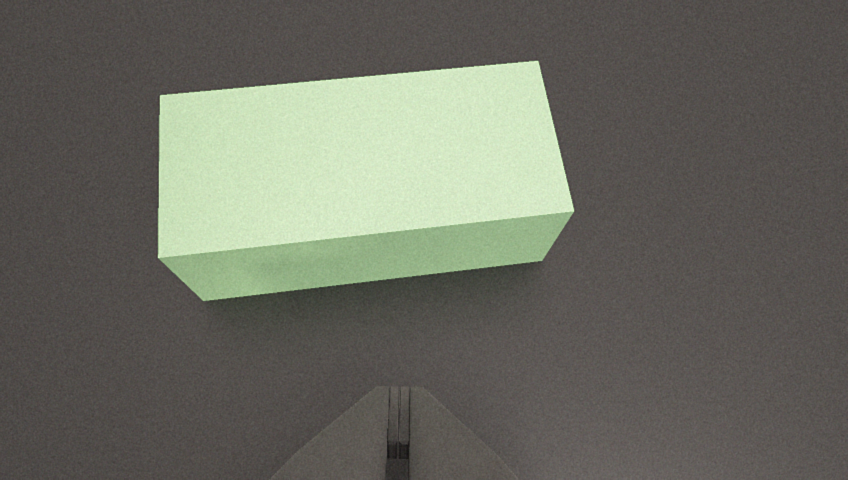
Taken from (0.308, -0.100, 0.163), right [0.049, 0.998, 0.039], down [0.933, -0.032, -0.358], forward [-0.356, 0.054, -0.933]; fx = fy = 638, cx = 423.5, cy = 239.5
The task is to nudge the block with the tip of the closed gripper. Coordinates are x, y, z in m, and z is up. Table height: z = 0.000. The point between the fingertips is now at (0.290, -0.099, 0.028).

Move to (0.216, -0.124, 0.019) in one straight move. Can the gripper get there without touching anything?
No
